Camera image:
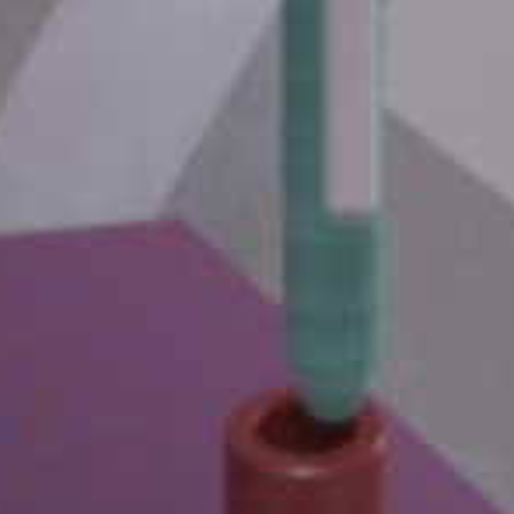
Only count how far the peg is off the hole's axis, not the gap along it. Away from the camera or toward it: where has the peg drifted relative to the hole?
Away from it

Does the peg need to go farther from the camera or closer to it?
Closer to the camera, by 1.3 mm.

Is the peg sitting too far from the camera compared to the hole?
Yes

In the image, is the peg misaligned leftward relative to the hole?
No

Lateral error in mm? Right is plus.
2.3 mm
